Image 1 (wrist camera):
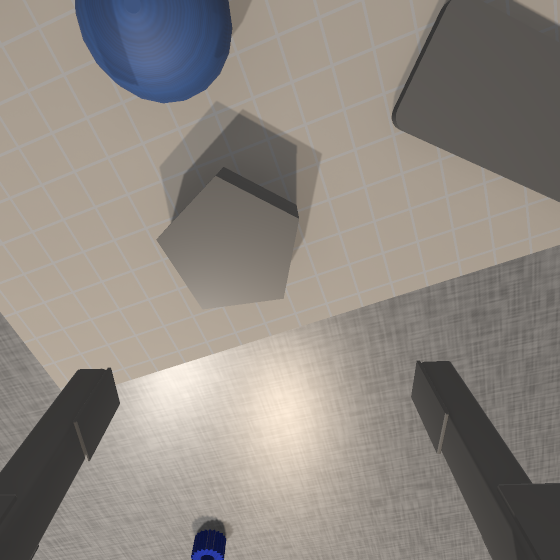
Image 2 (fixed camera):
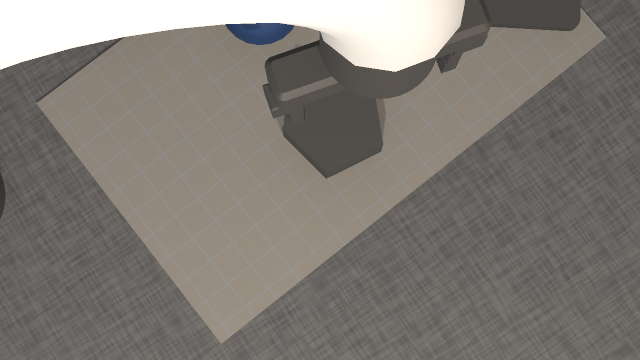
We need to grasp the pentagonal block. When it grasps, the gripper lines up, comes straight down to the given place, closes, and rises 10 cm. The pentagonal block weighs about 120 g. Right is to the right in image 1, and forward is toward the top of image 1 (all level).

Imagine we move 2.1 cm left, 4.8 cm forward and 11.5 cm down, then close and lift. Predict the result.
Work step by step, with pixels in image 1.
Open fingertips: (143, 174) and (319, 170)
Their height above the table: 1.9 cm
Way in: clear.
The fingers overlap it by 1.3 cm from their tips.
They meet a corner or a slope.
That's too steep for friction to hold.
Answer: It slips out as the fingers close.

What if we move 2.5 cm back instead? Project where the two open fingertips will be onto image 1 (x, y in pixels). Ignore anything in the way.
(129, 443) and (402, 437)

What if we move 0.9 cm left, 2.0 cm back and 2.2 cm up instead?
(66, 490) and (396, 483)

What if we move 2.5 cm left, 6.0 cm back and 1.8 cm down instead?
(97, 468) and (320, 464)

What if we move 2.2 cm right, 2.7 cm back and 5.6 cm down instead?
(214, 352) and (412, 347)
